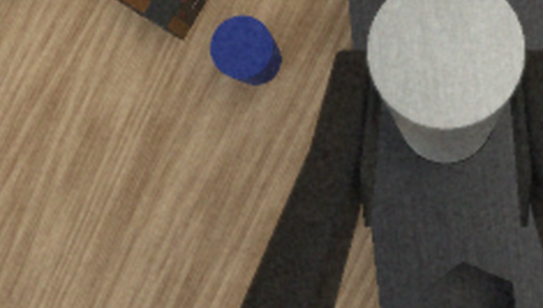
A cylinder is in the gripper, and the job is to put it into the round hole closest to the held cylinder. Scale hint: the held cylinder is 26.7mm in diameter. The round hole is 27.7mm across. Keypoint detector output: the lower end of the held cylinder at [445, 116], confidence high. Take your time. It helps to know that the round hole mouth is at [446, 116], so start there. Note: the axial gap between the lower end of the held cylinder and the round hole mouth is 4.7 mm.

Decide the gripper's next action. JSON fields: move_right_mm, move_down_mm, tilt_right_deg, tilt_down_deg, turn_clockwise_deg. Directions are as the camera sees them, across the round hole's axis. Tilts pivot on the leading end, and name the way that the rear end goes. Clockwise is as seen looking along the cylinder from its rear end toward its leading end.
{"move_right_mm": 0.1, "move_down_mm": -0.3, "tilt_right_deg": 0, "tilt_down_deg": 0, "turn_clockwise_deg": 0}
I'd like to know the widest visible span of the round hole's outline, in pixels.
96 px
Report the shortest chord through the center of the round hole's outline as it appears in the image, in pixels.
94 px
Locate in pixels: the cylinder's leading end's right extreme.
[492, 116]
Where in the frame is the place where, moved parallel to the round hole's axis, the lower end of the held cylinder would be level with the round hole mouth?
[445, 117]
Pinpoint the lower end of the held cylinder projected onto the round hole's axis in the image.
[446, 115]
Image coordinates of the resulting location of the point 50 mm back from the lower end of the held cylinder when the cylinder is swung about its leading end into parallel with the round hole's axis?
[445, 93]
